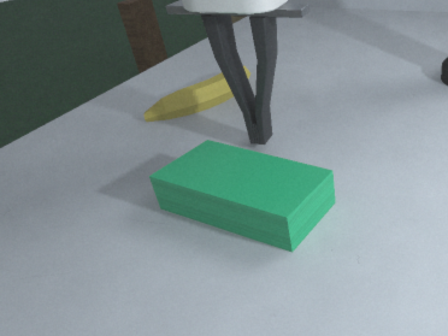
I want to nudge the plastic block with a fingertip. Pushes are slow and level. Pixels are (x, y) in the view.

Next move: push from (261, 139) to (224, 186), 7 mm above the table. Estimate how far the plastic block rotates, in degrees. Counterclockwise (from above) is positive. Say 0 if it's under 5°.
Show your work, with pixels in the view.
In the view, it goes mostly down.
The center of mass is at (245, 189). Projected to the push's height, it's at (247, 198).
The push's line passes left of the center of mass.
Pushing down, left of the center of mass, turns it counterclockwise.
Answer: 24
